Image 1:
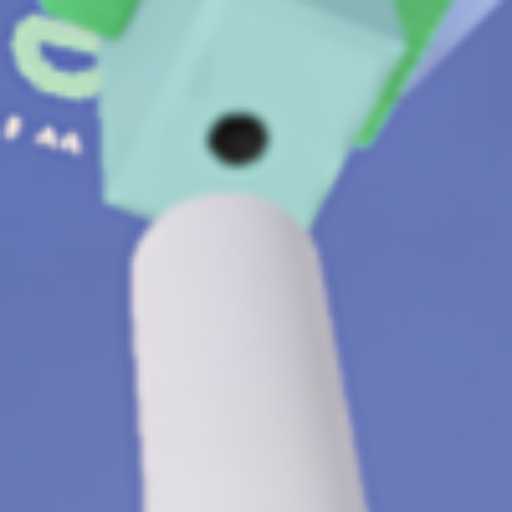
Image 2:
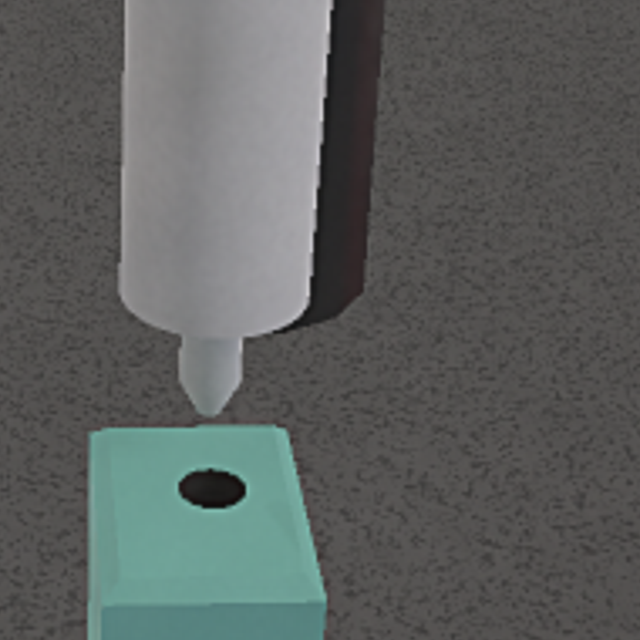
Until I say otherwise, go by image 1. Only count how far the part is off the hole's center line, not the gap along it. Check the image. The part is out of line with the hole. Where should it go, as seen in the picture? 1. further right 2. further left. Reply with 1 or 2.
1

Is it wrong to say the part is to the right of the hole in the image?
Yes

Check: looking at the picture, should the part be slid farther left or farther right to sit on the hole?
Farther right

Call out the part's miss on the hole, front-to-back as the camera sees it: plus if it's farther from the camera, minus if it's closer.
+3.2 mm

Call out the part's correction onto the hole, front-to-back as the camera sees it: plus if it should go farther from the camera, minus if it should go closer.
-3.2 mm
